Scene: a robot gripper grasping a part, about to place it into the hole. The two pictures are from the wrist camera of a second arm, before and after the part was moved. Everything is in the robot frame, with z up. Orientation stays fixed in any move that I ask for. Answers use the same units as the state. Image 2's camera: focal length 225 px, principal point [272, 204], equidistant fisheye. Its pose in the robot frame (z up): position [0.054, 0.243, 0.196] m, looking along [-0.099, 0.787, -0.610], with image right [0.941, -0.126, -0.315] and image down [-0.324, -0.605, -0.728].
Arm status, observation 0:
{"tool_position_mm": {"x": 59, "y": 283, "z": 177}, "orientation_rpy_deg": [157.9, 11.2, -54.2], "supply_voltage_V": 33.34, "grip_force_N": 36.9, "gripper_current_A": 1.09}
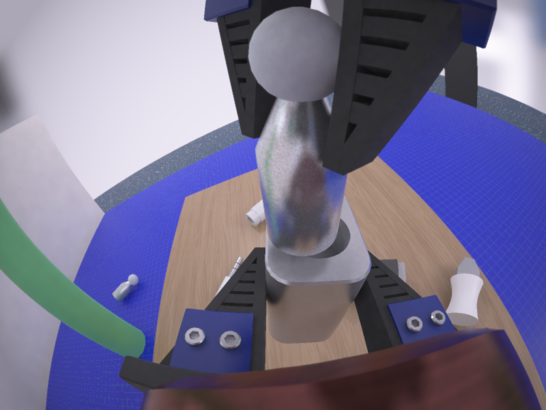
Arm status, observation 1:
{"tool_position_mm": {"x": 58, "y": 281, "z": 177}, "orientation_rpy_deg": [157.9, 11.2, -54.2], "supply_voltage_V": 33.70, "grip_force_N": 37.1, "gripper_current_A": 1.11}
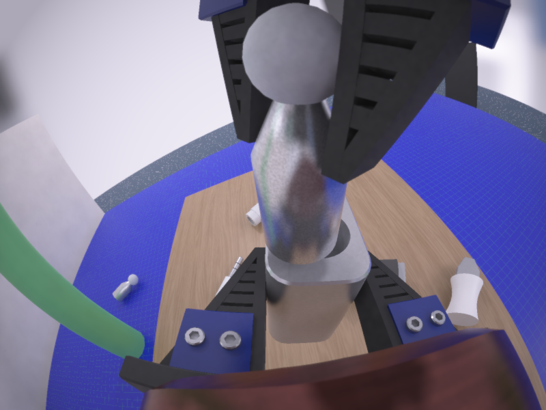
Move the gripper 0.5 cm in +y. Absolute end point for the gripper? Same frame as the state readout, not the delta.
{"x": 58, "y": 286, "z": 177}
